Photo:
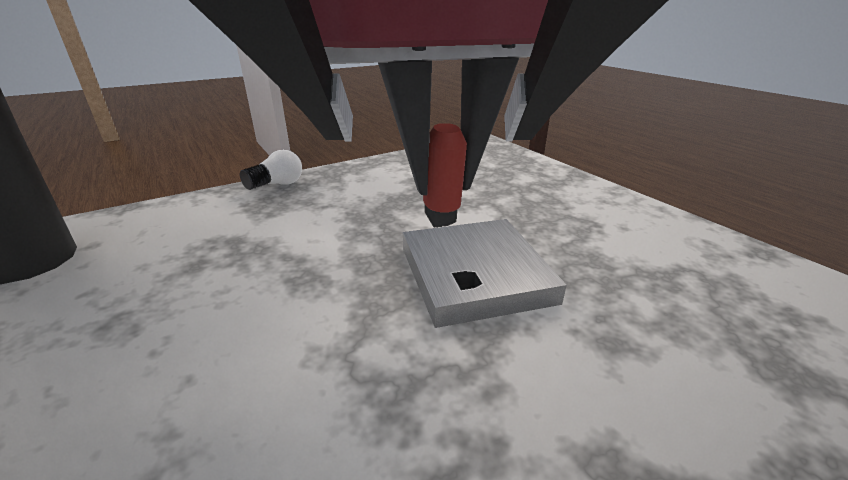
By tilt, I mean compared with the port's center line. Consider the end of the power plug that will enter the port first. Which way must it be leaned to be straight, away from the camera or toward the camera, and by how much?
Toward the camera, 3°

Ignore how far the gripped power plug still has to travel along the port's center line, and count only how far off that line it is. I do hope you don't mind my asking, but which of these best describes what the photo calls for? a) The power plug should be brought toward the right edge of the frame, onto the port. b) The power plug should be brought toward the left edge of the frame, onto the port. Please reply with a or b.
a

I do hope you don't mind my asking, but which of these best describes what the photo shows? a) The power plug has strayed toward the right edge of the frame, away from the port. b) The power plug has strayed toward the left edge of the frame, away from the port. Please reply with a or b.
b

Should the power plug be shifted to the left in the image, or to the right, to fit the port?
It should be shifted to the right.

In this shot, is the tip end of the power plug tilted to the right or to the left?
It's tilted to the left.

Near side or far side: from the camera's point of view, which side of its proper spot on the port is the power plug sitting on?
Far side
